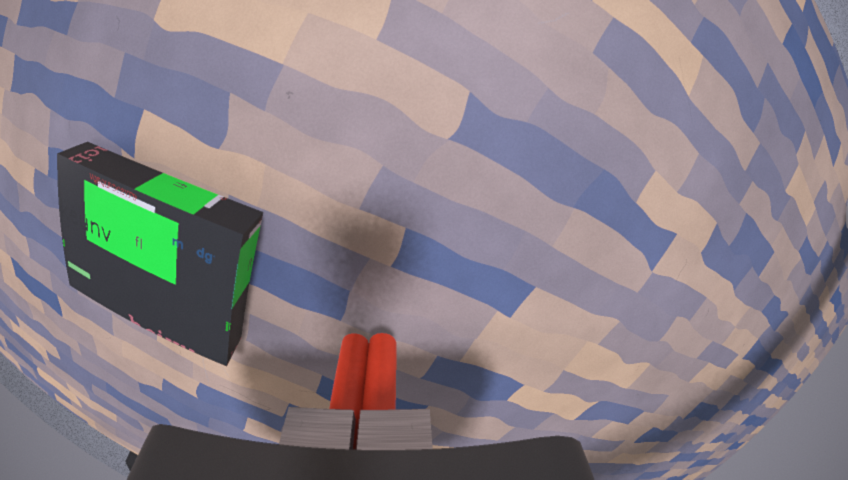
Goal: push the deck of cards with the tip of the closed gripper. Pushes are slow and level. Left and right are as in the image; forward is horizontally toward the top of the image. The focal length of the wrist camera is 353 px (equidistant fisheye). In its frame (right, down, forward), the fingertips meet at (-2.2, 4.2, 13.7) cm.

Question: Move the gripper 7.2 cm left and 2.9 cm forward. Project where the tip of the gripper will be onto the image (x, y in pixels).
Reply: (192, 281)

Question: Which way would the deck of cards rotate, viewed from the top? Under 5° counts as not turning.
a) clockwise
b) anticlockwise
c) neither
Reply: c
